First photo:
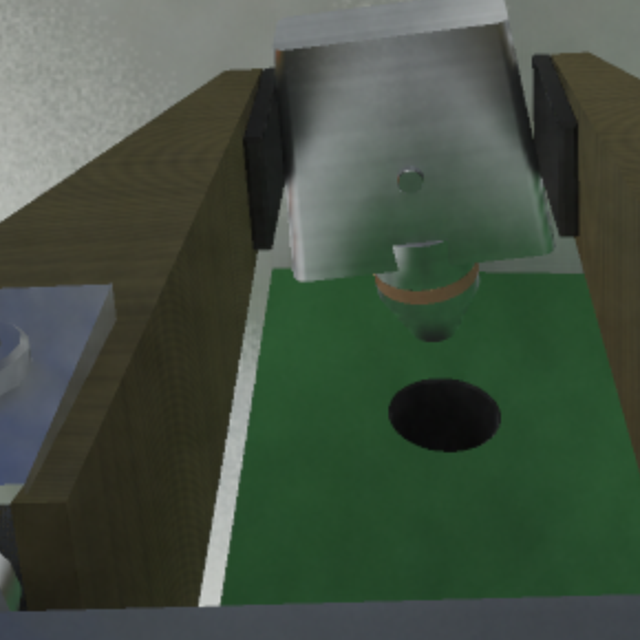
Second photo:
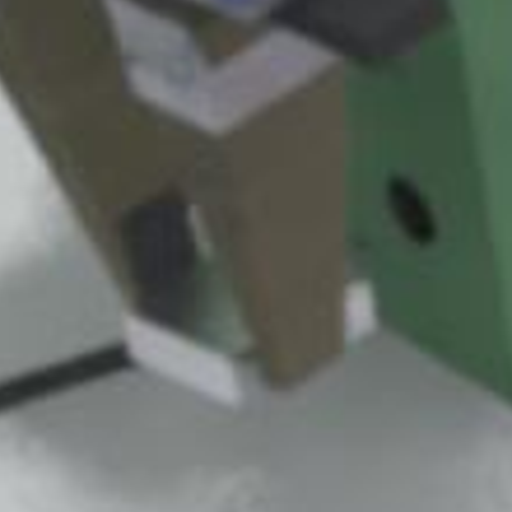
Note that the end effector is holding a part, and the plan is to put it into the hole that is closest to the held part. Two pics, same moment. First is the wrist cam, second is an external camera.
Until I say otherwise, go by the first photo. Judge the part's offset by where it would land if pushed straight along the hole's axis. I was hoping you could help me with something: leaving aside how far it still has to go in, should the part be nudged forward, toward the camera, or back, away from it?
forward
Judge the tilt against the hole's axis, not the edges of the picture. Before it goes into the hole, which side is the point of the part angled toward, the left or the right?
It's angled toward the right.
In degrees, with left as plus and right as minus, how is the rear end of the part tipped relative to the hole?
+8°
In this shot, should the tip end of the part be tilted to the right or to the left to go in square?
It should be tilted to the left.
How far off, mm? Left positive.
1.4 mm
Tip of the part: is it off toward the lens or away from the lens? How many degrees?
Away from the lens, 3°
